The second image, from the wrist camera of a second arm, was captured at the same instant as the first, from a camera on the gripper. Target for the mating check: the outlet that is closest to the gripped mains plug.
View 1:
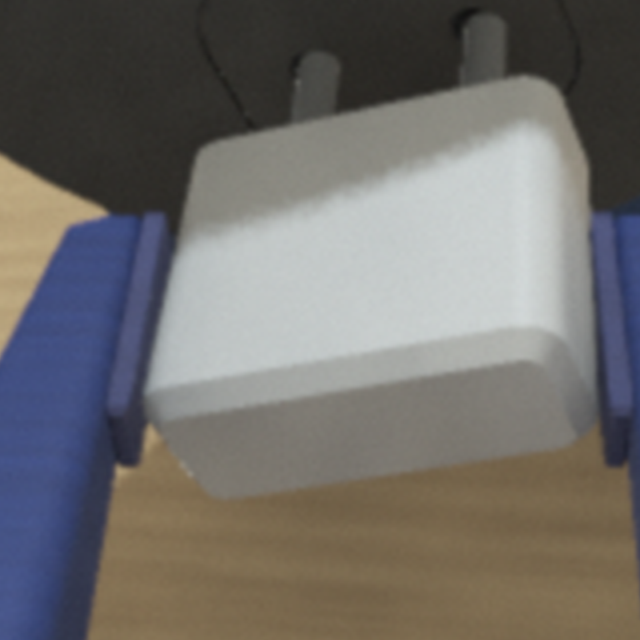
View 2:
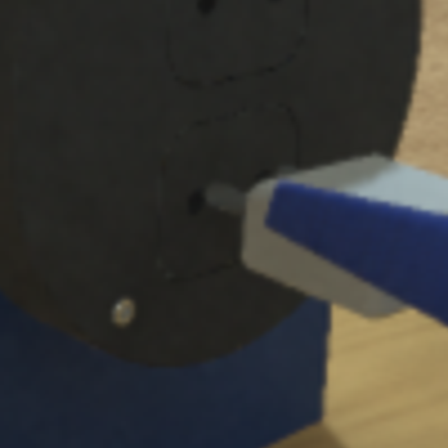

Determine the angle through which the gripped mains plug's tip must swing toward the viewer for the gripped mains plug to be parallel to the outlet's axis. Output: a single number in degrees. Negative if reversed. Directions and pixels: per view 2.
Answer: 2

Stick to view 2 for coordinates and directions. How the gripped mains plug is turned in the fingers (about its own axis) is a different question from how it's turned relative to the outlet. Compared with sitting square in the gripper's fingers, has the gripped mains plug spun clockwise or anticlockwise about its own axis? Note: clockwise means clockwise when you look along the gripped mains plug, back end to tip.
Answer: anticlockwise

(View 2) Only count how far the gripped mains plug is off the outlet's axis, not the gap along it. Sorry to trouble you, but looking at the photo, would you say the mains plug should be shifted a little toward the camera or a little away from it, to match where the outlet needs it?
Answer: toward

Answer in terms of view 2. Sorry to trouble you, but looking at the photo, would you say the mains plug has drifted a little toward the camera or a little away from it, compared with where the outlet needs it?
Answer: away

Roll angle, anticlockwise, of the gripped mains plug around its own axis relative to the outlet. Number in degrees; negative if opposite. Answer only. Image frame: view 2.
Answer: -1

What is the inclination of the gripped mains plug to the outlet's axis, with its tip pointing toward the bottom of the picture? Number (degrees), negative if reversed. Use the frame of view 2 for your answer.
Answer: -1

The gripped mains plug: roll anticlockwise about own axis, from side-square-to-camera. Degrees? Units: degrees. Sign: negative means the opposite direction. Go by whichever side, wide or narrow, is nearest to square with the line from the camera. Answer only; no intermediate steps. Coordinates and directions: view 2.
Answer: 24
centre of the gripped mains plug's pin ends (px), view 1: [401, 45]
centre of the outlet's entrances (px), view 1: [390, 47]
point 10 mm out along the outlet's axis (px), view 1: [388, 110]
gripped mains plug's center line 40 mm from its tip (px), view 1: [373, 349]
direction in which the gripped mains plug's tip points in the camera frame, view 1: [0.04, -0.65, 0.76]
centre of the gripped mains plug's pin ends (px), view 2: [246, 184]
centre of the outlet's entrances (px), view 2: [230, 191]
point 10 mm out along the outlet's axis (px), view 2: [269, 205]
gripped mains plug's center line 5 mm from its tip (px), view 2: [265, 191]
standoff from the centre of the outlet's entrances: 2.3 mm
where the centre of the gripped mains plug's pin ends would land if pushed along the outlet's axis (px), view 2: [238, 181]
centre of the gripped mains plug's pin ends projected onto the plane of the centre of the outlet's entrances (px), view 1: [402, 31]

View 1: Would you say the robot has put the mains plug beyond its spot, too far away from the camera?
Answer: No
